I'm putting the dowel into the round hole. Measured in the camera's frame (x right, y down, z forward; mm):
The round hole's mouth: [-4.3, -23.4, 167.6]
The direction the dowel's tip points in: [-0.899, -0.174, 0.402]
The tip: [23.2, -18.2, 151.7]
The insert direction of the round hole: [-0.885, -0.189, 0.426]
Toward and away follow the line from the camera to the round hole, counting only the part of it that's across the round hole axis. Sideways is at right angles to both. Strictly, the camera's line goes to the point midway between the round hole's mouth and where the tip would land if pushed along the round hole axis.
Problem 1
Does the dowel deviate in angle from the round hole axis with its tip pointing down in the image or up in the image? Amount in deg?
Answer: 0.8 deg down

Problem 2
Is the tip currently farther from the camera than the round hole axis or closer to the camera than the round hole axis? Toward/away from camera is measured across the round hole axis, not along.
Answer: closer

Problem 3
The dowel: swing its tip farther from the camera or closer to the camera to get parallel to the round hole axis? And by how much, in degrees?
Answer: 1.7 deg farther

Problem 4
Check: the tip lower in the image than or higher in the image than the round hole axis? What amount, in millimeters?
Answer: 1.0 mm higher
